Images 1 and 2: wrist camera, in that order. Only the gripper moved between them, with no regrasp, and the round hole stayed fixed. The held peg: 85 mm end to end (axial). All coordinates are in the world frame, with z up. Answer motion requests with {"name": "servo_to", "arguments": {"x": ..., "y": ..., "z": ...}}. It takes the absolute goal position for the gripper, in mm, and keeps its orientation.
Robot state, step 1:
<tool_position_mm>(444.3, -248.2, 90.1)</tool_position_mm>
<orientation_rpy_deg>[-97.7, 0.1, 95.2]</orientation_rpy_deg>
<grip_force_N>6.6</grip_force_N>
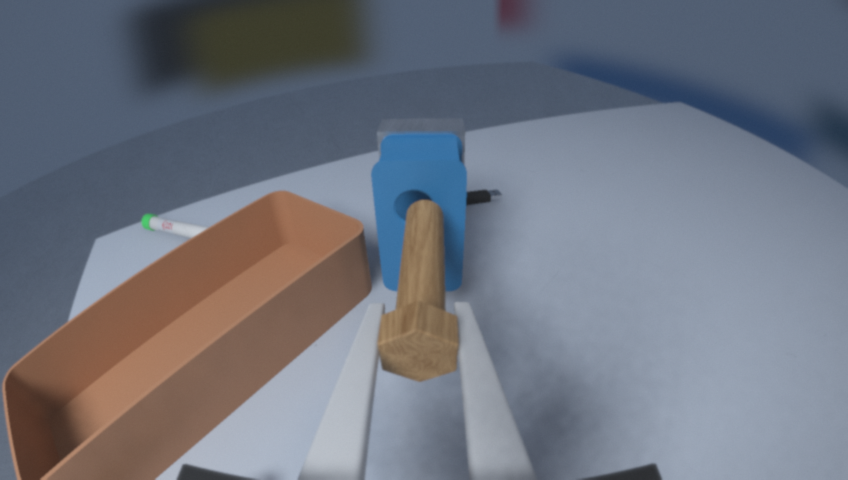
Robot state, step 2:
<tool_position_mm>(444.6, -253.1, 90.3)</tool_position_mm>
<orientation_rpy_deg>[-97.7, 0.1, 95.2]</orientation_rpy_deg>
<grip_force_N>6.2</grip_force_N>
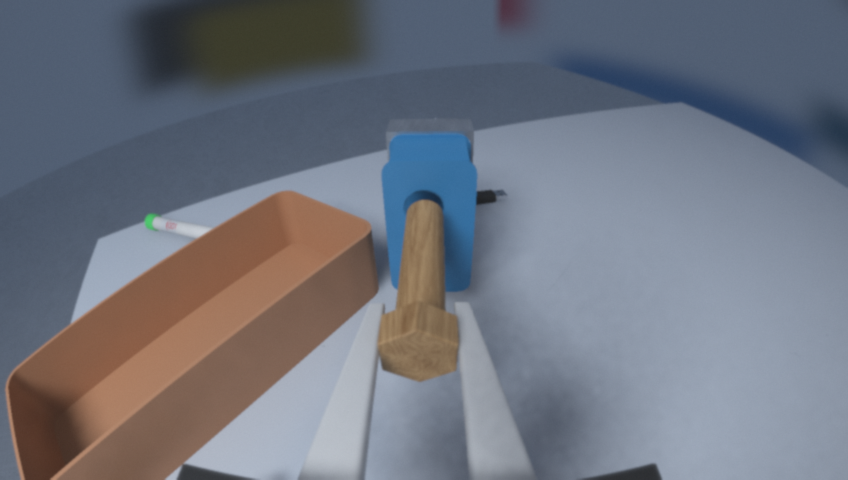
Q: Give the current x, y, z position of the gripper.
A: (444.6, -253.1, 90.3)

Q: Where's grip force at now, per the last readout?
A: 6.2 N

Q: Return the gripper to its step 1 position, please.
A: {"name": "servo_to", "arguments": {"x": 444.3, "y": -248.2, "z": 90.1}}
